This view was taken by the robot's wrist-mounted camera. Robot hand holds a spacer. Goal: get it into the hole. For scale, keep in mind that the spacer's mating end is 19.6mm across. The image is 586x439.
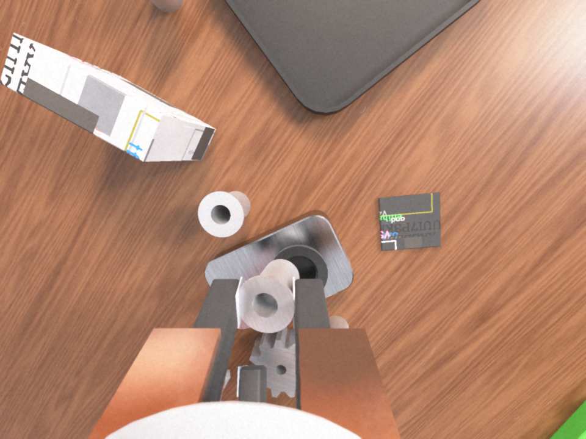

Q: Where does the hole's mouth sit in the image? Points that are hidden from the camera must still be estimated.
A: (298, 273)

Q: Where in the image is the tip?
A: (281, 276)

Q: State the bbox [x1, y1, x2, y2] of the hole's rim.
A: [282, 257, 315, 289]

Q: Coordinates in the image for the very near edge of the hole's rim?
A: (302, 258)

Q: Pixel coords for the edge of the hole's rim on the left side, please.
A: (282, 270)

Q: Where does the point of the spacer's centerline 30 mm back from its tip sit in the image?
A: (267, 301)

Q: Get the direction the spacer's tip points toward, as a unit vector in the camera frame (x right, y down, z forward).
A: [0.19, -0.20, 0.96]

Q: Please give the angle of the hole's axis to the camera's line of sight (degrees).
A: 22°

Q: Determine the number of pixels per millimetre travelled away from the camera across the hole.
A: 1.5

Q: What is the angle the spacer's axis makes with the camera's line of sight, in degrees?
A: 25°

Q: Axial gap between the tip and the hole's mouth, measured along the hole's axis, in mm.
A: 21.8 mm

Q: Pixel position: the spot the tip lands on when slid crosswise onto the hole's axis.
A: (296, 289)

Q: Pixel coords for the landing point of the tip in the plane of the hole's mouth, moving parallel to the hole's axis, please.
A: (285, 262)

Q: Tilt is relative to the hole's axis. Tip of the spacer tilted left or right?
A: Right

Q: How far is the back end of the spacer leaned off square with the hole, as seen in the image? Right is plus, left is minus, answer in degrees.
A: -6°

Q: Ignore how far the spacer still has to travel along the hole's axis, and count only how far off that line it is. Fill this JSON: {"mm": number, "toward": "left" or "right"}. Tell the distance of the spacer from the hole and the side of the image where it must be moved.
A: {"mm": 9.5, "toward": "right"}

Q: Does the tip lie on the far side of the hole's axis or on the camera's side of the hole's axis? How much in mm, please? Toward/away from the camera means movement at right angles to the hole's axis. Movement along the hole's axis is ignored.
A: Camera's side, 5.1 mm

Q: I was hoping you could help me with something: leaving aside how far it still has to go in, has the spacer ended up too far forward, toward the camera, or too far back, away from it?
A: forward

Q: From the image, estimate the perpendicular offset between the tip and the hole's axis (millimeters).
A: 10.8 mm
